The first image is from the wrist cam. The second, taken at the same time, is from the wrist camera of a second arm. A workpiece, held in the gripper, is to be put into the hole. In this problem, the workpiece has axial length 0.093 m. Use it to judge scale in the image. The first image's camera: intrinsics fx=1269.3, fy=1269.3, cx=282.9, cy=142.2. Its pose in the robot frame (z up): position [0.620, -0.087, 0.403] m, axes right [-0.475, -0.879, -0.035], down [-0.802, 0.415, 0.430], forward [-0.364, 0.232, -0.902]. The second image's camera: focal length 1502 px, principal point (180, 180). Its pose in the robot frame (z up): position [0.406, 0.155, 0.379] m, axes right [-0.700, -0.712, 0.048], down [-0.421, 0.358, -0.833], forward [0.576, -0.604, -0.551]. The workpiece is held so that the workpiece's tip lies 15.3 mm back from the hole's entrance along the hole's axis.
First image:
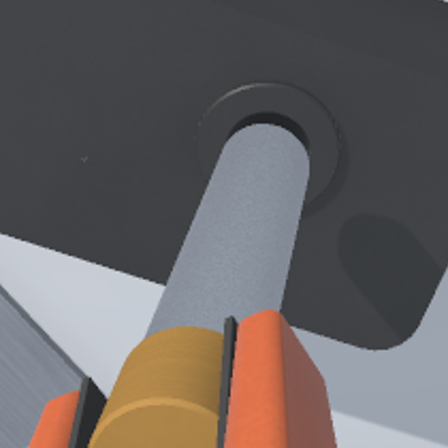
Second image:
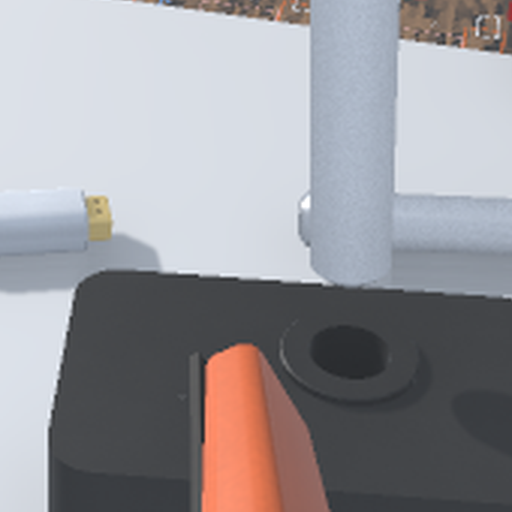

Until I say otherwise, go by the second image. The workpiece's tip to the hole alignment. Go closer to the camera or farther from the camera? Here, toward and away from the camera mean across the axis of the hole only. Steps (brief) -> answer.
The second image: tip at (350, 271), hole at (349, 351)
The first image: tip at (265, 162), hole at (267, 151)
Let g be the gap along the axis, d the offset away from the second image's camera, and s the offset to the right in the second image
s ≈ -2.0 mm
In the second image it looks 15.0 mm out along the axis: 0.77 g + 0.63 d = 15.0
In the first image it looks 1.9 mm out along the axis: 0.44 g - 0.84 d + 0.32 s = 1.9
Solving: g = 15.4 mm, d = 5.0 mm
Answer: Closer
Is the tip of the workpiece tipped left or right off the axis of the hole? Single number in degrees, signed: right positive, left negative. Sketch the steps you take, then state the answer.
Tip at (350, 271)
50 mm back along its center line: (354, 26)
If it were straight, that would be at (382, 37)
The difference has a component of 29.7 px left
At about 5.85 px/mm, that's 29.7 / 5.85 = 5.1 mm
Its back end leans asin(5.1 / 50) = 6° that way, so its tip points right
Answer: +6
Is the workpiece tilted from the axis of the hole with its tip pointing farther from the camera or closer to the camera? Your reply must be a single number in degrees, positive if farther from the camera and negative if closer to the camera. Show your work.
Tip at (350, 271)
50 mm back along its center line: (354, 26)
If it were straight, that would be at (382, 37)
The difference has a component of 9.3 px farther from the camera
At about 2.67 px/mm, that's 9.3 / 2.67 = 3.5 mm
Its back end leans asin(3.5 / 50) = 4° that way, so its tip points closer to the camera
Answer: -4
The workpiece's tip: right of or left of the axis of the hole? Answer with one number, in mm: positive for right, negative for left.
-2.0
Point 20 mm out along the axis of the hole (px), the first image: (262, 203)
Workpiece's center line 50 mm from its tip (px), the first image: (225, 290)
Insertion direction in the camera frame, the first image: [0.04, -0.43, 0.90]
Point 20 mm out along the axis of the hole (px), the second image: (361, 268)
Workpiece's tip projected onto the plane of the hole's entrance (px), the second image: (342, 334)
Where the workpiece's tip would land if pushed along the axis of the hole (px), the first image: (269, 125)
